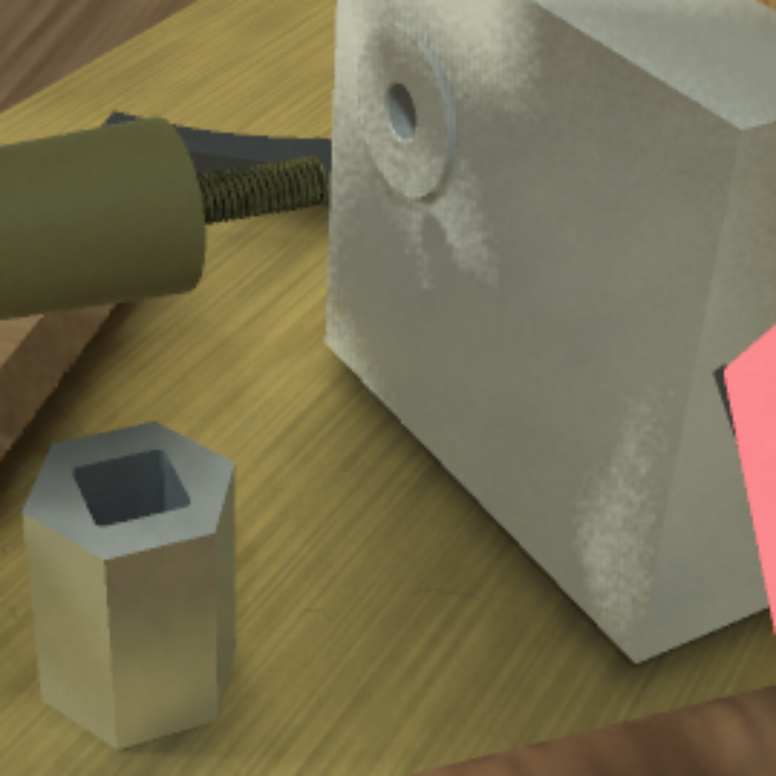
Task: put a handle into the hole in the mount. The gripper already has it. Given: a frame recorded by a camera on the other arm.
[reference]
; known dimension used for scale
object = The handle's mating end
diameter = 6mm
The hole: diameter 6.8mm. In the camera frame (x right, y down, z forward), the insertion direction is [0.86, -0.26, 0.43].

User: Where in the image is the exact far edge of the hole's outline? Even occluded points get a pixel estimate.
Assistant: (386, 116)

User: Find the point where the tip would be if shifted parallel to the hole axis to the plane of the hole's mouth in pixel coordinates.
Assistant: (397, 161)

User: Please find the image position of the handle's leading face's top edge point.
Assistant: (313, 156)

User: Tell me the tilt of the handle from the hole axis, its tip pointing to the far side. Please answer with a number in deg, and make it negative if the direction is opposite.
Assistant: 0

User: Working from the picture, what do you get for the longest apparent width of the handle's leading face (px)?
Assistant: 49

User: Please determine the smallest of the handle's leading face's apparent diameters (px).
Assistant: 21

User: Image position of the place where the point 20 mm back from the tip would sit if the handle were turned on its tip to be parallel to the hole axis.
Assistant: (161, 217)

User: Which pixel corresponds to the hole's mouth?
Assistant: (400, 112)

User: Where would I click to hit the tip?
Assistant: (317, 180)

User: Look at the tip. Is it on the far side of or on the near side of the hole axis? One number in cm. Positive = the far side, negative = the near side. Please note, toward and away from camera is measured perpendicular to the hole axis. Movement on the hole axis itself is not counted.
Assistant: 0.3

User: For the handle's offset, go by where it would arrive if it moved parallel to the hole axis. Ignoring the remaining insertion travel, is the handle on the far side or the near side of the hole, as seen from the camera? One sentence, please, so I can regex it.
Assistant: It is on the far side.

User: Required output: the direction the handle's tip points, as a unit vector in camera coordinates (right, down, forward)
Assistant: [0.88, -0.20, 0.43]

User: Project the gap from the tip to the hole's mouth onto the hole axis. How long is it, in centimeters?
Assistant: 1.1 cm

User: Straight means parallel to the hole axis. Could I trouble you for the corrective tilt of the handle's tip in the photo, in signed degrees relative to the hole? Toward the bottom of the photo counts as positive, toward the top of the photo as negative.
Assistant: -3°

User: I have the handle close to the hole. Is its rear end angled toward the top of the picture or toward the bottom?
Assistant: Top
